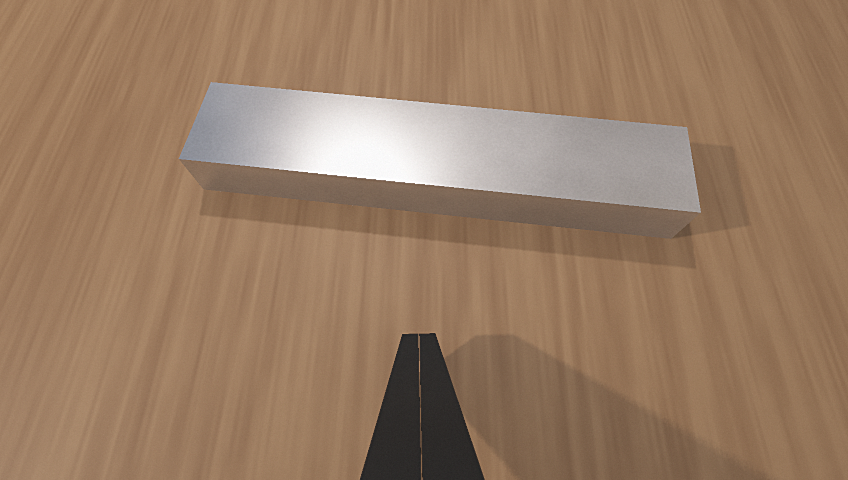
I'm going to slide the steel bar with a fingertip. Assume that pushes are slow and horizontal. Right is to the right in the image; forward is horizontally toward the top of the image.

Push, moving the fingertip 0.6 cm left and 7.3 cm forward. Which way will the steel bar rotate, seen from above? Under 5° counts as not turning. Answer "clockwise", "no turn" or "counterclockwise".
clockwise
